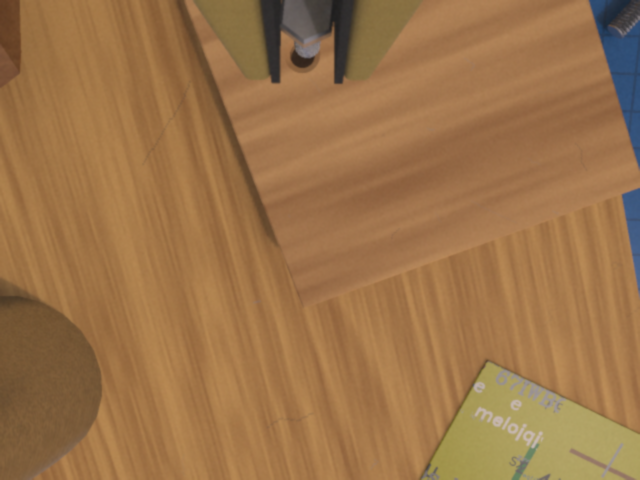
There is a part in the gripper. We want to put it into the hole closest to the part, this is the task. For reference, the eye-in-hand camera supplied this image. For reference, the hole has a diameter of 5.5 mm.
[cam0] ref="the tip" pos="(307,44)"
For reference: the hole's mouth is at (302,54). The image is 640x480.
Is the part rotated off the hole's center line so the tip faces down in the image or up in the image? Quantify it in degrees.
2° down
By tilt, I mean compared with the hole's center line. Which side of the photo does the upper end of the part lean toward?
The right.
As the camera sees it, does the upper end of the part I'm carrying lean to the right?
Yes
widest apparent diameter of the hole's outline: 26 px
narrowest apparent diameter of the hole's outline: 25 px
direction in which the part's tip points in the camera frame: [-0.02, -0.13, 0.99]
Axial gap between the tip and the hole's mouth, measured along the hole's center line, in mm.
Can't tell exactly from nearly end-on: probably 7 to 23 mm. A look from the side would settle it.
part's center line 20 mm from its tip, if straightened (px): (303,30)
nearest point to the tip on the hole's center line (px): (298,45)
